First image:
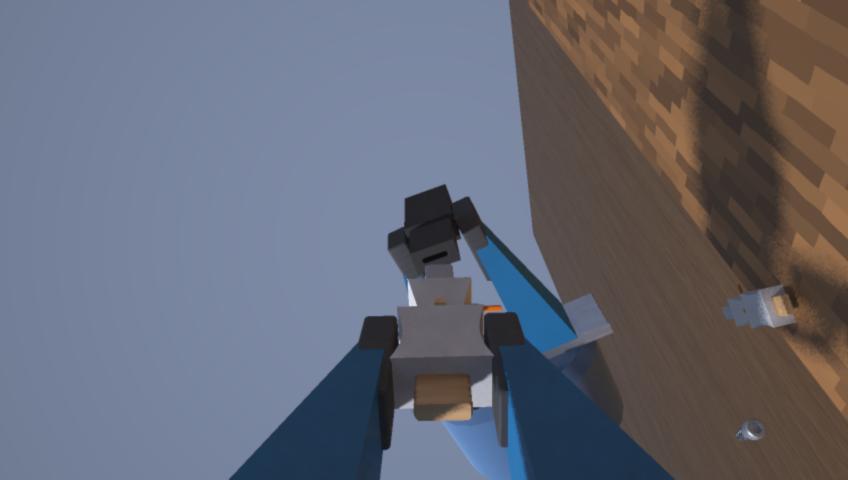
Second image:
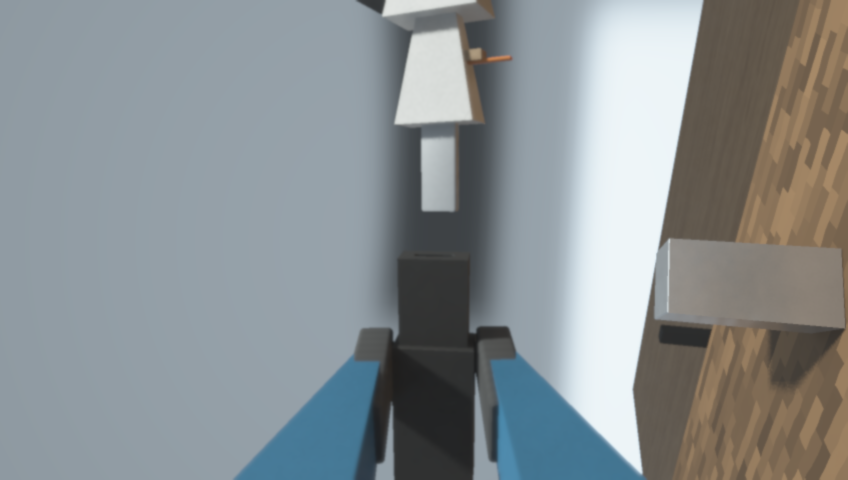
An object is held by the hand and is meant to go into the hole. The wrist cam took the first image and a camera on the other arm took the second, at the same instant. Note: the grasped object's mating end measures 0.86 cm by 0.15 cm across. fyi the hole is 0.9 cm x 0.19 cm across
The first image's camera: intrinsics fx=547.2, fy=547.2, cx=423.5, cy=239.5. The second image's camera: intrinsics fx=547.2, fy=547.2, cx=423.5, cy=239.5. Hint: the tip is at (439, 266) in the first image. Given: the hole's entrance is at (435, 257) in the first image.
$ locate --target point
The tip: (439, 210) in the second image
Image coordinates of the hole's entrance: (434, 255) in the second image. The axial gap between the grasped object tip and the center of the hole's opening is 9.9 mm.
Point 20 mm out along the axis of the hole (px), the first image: (438, 285)
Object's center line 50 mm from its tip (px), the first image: (441, 345)
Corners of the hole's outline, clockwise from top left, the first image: (422, 259), (446, 250), (448, 255), (423, 263)
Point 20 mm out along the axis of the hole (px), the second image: (434, 165)
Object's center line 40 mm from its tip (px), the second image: (439, 23)
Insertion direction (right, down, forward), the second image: [0.01, 0.98, 0.19]
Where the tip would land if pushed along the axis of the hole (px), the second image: (440, 254)
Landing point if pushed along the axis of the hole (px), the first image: (437, 253)
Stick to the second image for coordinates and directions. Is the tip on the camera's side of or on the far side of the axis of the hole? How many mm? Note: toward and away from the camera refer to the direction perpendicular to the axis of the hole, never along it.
Far side, 0.9 mm
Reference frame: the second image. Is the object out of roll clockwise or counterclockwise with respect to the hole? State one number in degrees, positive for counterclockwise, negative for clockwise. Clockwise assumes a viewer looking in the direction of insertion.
-18
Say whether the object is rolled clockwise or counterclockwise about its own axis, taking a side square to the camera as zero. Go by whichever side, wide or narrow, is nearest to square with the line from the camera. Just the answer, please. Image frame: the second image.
Clockwise
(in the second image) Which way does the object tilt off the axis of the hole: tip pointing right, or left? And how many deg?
0 deg
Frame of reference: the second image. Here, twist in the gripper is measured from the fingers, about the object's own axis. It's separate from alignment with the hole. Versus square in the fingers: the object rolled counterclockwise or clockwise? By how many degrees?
0 deg
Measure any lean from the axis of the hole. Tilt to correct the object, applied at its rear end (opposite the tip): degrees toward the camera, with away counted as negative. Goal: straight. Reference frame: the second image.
5°
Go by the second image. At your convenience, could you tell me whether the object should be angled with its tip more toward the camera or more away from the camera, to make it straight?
Away
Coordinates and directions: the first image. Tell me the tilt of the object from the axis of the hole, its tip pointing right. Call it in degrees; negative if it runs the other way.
2
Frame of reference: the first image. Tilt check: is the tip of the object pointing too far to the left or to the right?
right
